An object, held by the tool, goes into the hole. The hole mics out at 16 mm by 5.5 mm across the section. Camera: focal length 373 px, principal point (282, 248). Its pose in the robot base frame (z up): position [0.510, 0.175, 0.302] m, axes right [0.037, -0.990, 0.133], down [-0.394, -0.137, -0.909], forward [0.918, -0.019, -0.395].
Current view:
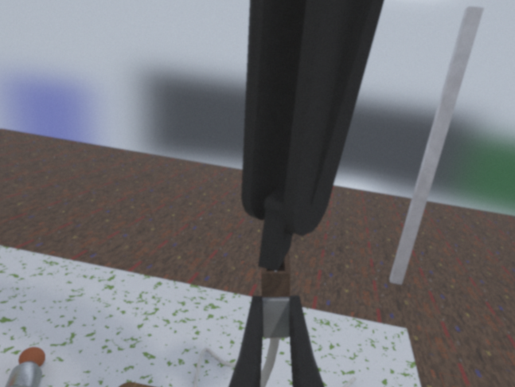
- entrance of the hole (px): (275, 259)
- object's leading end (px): (275, 257)
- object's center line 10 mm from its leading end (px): (280, 221)
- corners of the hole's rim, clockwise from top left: (267, 248), (283, 248), (285, 271), (266, 271)
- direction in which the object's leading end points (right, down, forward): [-0.15, 0.91, 0.40]
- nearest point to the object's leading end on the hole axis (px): (275, 233)
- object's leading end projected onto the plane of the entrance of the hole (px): (275, 286)
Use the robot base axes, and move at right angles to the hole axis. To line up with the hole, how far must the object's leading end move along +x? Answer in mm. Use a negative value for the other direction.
16.9
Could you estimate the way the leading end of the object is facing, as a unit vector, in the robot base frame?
[0.00, 0.01, -1.00]
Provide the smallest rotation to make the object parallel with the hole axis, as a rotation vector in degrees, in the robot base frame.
[-8, -1, 0]
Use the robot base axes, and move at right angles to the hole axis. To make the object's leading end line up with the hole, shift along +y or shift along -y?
+y
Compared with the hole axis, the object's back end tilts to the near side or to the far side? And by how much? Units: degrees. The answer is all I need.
0°
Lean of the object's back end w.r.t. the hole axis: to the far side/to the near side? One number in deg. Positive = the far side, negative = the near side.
0
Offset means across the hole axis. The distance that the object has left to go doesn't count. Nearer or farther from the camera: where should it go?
farther
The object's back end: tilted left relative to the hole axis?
no
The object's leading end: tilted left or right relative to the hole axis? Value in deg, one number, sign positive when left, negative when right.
8
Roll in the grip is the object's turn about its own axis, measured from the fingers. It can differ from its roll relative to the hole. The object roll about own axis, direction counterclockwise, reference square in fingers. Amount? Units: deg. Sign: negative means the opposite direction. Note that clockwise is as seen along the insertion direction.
21
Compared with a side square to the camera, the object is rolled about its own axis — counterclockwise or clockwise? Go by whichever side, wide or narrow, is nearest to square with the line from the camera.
clockwise
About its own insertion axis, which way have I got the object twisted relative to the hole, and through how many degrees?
Clockwise, through 14 degrees.
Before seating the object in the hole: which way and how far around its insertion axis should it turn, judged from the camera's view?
counterclockwise 14°
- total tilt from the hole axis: 8°
